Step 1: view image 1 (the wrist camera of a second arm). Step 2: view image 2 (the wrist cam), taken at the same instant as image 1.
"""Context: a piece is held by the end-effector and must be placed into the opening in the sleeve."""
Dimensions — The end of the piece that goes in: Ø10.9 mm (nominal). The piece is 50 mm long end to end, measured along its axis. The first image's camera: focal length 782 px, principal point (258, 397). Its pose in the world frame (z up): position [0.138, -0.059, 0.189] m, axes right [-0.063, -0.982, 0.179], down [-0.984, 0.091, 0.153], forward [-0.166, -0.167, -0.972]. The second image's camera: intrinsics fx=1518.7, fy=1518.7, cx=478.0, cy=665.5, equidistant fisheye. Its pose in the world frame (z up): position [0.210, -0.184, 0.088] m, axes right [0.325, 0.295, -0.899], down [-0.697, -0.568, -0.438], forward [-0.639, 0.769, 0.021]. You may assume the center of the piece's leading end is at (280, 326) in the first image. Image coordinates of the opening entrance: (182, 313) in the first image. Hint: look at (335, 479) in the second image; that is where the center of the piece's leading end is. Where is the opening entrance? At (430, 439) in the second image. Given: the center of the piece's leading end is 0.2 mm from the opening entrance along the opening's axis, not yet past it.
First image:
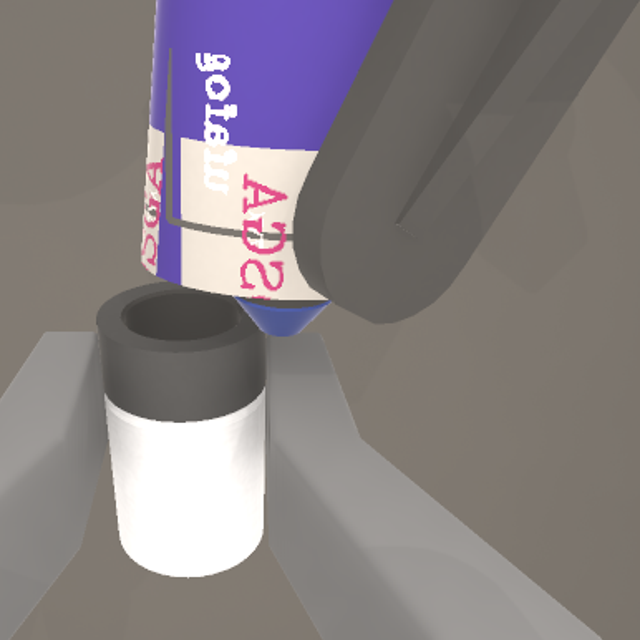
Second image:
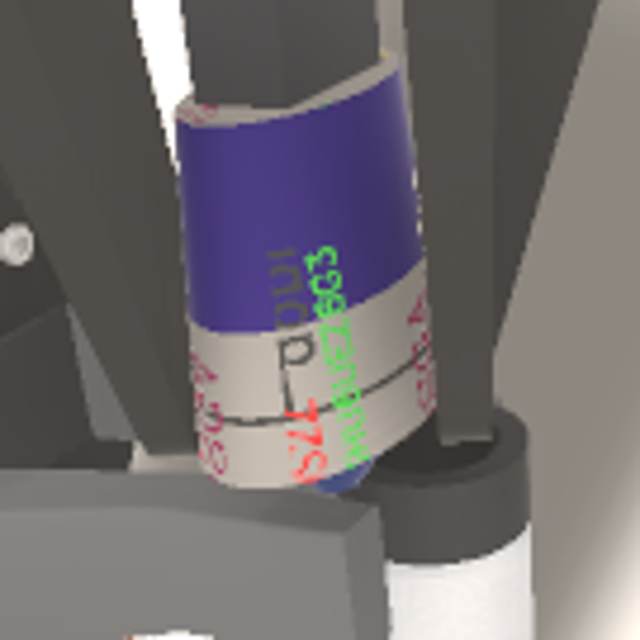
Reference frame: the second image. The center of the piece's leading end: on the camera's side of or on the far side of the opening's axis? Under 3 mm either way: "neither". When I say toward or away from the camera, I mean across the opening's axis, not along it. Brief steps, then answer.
The second image: tip at (335, 479), opening at (430, 439)
The first image: tip at (280, 326), opening at (182, 313)
Let g be the gap along the axis, d the offset away from the second image's camera, and s the offset to the right in the second image
s ≈ -8.8 mm
In the second image it looks -3.1 mm out along the axis: 0.89 g + 0.46 d + 0.02 s = -3.1
In the first image it looks 10.1 mm across the axis (right is positive): -0.89 d - 0.46 s = 10.1
Solving: g = 0.2 mm, d = -6.8 mm
Final answer: Camera's side

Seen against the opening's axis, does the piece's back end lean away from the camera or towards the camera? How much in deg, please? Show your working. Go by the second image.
If it were straight, the piece would be seen about 62° from end-on
It's seen about 60° from end-on
Its back end leans 62 - 60 = 2° towards the camera, so its tip points away from the camera
Final answer: Towards, 2 degrees

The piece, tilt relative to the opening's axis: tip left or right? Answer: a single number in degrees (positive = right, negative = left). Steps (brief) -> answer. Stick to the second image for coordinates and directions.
Tip at (335, 479)
30 mm back along its center line: (298, 158)
If it were straight, that would be at (307, 154)
The difference has a component of 9.1 px left
At about 12.52 px/mm, that's 9.1 / 12.52 = 0.7 mm
Its back end leans asin(0.7 / 30) = 1° that way, so its tip points right
Final answer: 1

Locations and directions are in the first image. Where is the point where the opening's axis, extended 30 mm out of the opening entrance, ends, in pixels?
(167, 4)

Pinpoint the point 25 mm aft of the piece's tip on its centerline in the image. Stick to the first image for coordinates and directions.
(296, 70)

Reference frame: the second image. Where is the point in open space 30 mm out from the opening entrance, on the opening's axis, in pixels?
(413, 127)

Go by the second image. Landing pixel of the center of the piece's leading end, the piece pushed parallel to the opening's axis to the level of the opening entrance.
(336, 481)

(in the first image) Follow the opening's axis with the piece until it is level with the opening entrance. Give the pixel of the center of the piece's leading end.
(280, 328)
